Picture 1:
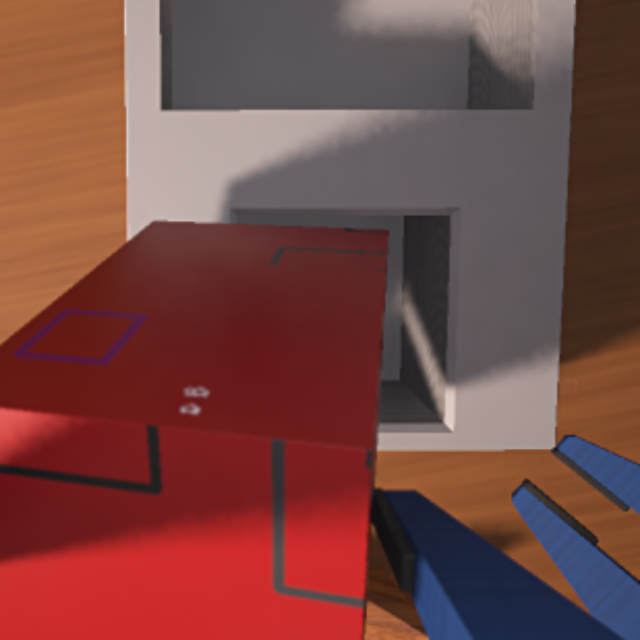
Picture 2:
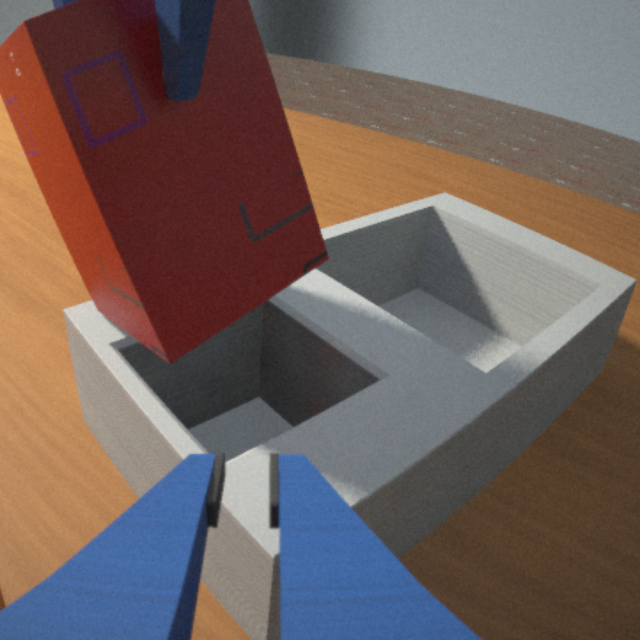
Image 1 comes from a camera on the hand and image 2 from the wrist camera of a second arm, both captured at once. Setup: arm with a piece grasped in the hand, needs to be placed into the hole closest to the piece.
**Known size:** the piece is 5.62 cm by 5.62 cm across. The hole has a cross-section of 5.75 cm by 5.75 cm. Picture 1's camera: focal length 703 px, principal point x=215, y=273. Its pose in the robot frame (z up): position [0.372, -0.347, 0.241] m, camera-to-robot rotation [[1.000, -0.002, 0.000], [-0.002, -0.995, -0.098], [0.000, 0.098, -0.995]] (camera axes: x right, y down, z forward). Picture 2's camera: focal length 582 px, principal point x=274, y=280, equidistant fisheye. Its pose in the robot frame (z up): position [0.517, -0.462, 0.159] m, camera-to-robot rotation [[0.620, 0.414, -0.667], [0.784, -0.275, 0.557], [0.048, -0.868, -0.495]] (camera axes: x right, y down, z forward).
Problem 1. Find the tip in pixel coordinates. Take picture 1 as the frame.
x=267, y=333
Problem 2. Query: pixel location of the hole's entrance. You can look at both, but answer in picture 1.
x=343, y=322
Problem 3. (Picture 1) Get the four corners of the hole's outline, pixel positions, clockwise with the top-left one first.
x=237, y=215, x=453, y=215, x=446, y=425, x=237, y=425
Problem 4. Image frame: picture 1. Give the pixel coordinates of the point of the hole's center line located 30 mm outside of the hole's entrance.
x=367, y=344
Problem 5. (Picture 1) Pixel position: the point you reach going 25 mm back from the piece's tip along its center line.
x=246, y=380
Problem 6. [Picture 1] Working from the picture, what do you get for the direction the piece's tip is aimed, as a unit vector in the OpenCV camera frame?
[0.25, -0.33, 0.91]
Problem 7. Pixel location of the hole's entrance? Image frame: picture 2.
x=245, y=360
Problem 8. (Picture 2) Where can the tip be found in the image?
x=204, y=286
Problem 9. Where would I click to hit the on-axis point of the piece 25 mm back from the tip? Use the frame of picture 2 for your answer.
x=175, y=214
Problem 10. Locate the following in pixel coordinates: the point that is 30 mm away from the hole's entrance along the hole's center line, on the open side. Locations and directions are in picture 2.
x=248, y=272
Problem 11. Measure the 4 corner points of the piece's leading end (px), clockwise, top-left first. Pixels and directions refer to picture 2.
x=97, y=310, x=228, y=233, x=329, y=259, x=170, y=364
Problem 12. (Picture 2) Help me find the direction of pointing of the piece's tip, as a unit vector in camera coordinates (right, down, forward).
[0.30, 0.85, 0.43]
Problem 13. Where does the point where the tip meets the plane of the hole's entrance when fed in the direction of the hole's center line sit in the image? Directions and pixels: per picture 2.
x=205, y=327
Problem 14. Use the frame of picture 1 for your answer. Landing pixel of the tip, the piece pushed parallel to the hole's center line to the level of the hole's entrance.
x=263, y=323
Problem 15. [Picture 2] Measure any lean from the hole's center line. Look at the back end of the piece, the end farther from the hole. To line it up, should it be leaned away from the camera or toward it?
Toward it
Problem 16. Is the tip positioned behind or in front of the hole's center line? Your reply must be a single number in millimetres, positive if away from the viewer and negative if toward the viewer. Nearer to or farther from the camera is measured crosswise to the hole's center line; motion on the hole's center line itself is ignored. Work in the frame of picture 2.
17.8
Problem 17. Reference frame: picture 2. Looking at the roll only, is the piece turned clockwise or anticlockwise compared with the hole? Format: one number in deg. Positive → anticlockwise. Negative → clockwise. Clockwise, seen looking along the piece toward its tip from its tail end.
-0.1
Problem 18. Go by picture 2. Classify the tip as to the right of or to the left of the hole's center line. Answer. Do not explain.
left
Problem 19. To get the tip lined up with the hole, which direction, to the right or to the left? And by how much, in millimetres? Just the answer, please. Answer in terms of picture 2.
right, 12.5 mm
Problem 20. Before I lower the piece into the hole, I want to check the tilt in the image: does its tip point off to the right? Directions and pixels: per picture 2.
Yes
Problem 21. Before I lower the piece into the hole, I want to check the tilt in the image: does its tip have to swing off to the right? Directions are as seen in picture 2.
No
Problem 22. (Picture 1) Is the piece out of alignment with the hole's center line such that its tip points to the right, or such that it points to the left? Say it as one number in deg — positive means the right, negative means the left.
14.2
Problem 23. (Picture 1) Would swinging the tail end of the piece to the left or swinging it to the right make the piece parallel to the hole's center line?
right
